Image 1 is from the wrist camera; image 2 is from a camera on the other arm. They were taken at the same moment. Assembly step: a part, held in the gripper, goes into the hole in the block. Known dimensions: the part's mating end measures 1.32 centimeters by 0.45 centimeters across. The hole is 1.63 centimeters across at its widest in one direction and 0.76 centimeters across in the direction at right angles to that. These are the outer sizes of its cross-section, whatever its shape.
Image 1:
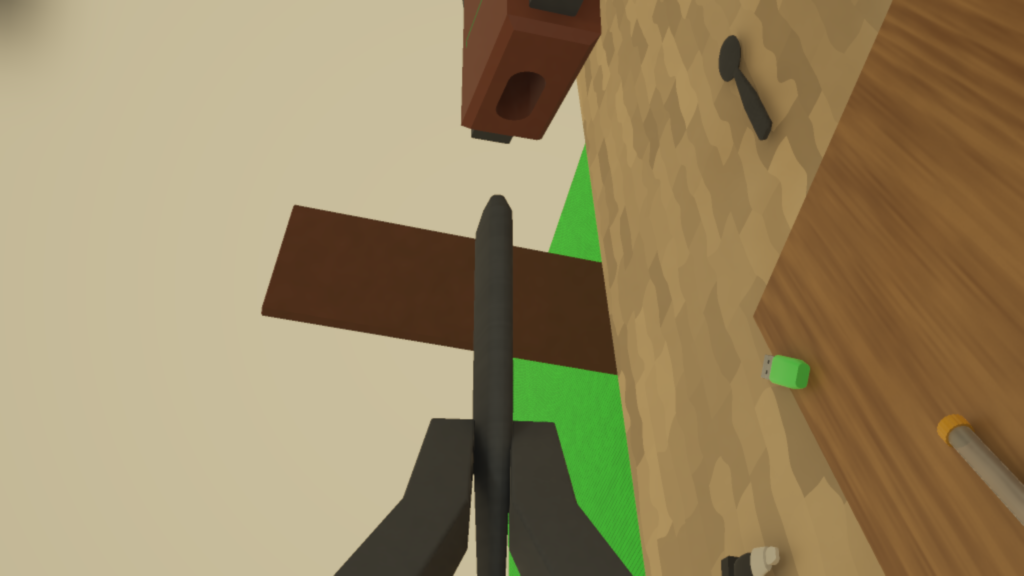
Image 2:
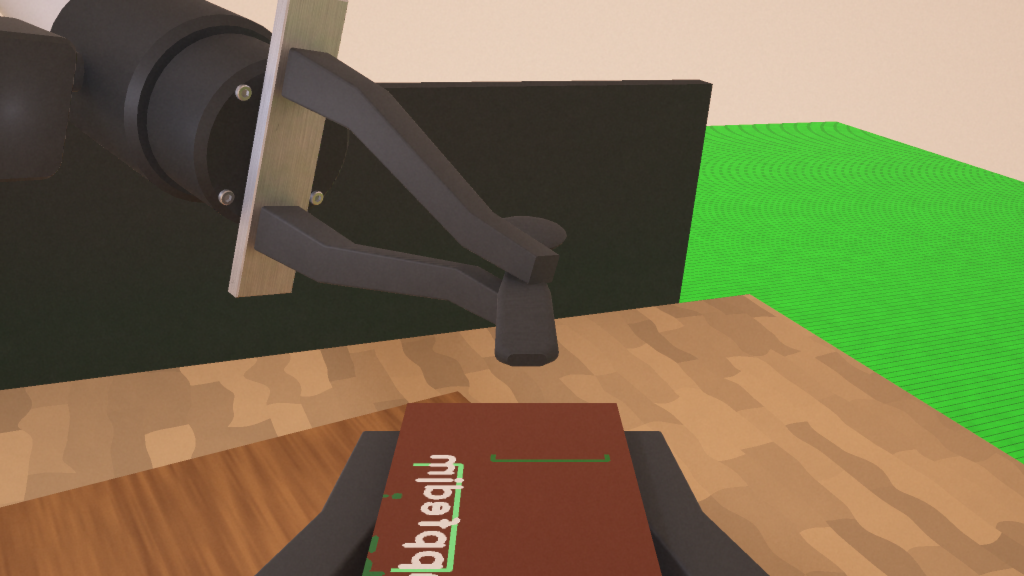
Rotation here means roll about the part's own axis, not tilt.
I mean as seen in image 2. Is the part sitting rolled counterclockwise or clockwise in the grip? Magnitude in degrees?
16° counterclockwise
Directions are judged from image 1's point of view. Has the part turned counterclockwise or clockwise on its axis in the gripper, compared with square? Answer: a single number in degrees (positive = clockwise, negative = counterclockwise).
16
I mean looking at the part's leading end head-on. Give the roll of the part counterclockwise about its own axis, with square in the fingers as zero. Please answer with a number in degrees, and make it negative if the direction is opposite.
16
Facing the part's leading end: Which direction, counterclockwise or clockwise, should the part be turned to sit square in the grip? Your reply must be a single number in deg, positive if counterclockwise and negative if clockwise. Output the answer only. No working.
-16
